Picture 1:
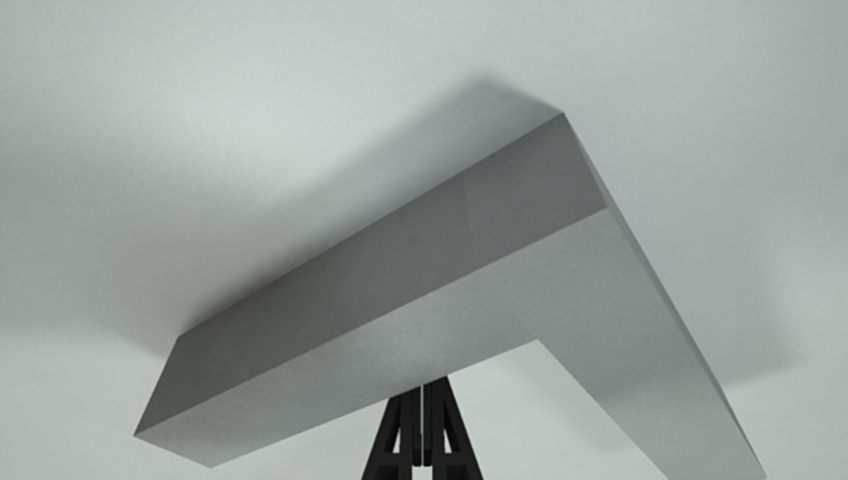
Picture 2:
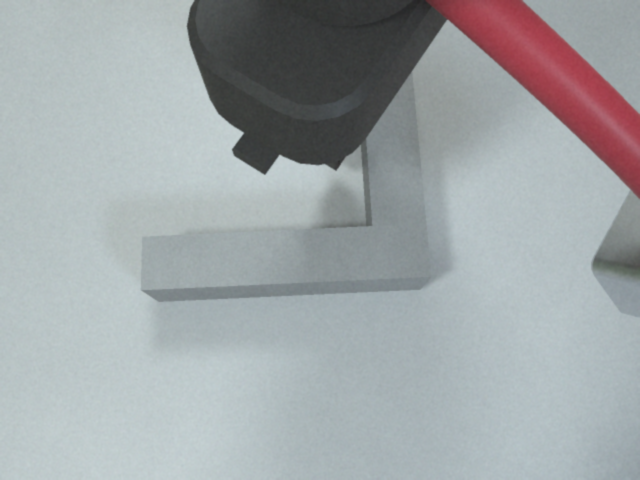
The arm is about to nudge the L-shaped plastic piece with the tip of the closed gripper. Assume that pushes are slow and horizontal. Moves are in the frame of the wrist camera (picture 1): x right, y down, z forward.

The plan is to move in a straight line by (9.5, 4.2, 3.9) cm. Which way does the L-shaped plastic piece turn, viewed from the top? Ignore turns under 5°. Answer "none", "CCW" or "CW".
none

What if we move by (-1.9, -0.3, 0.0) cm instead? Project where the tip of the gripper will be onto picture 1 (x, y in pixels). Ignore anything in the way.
(347, 374)

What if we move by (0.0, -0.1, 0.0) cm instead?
(422, 380)

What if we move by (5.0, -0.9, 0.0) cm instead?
(617, 348)

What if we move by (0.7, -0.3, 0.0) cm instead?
(450, 373)

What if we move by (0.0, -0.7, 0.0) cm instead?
(422, 357)
